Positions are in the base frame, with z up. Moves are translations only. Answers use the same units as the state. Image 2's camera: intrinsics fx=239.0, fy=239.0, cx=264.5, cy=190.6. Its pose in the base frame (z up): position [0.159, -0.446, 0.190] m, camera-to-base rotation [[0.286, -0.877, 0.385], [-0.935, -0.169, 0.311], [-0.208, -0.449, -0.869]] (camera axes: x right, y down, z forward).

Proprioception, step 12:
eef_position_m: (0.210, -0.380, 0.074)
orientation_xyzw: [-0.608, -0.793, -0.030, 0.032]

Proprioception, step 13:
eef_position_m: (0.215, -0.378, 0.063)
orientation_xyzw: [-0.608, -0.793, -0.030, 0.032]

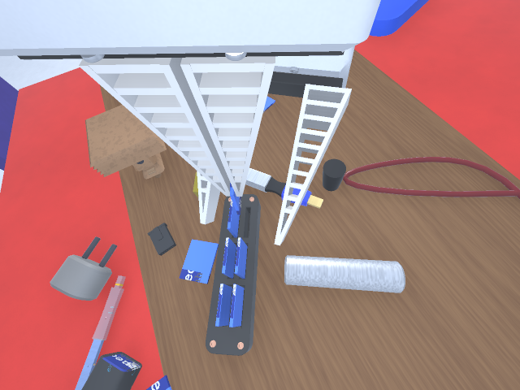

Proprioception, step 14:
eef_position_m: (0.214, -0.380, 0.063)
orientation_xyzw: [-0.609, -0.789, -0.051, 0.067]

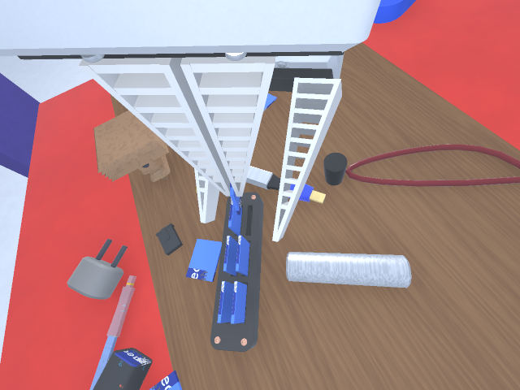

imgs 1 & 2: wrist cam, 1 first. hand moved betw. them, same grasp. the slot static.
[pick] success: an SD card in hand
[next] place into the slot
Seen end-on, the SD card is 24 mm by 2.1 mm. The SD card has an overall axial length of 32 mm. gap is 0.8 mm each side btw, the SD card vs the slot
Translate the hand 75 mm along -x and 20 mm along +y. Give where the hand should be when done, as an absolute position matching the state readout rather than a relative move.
(0.139, -0.360, 0.063)
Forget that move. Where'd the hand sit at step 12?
(0.210, -0.380, 0.074)
